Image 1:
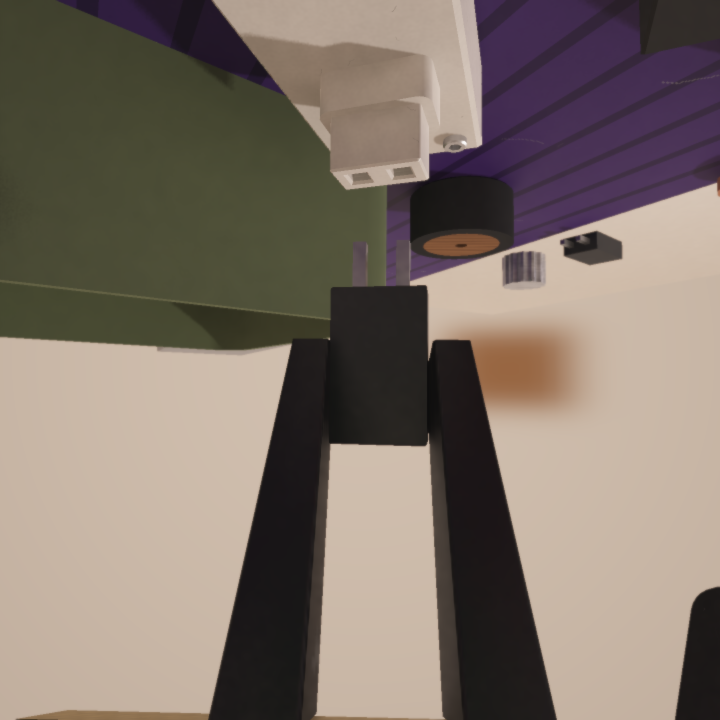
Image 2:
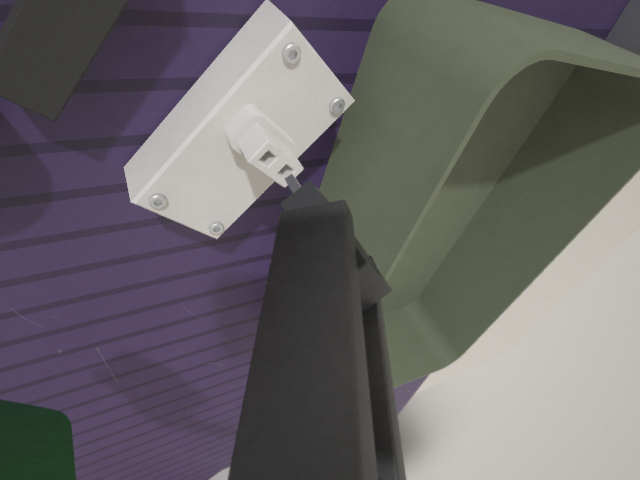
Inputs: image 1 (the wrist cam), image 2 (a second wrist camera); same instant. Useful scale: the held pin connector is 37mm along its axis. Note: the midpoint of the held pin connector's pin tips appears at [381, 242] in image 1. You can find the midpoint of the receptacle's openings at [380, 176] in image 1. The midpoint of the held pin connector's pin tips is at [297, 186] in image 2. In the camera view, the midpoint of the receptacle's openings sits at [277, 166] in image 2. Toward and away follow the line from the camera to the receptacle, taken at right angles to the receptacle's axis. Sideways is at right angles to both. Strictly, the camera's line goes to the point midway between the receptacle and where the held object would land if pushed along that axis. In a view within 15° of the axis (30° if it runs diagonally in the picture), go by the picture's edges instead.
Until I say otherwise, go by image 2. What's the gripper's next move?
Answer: Twist the held pin connector 8 degrees counterclockwise, as seen from its tail end. Move the held pin connector 2 mm left. Then push it straight in.
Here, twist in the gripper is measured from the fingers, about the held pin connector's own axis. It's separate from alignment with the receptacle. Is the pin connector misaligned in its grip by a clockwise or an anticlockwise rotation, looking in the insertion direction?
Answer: Anticlockwise
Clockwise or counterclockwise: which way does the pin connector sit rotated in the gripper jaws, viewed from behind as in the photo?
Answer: Counterclockwise
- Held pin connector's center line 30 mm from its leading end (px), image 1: [380, 405]
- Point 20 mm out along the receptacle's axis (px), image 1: [379, 283]
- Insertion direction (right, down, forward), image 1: [0.01, -1.00, 0.07]
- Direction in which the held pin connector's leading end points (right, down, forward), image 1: [0.01, -1.00, 0.07]
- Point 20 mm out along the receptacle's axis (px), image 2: [304, 210]
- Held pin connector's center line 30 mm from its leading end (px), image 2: [349, 267]
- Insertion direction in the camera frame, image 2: [-0.42, -0.68, 0.60]
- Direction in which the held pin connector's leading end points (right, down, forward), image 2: [-0.42, -0.68, 0.60]
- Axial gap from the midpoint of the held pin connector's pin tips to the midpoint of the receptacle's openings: 12 mm
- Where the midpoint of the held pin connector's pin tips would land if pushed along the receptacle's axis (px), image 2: [281, 162]
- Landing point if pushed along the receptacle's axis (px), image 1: [382, 180]
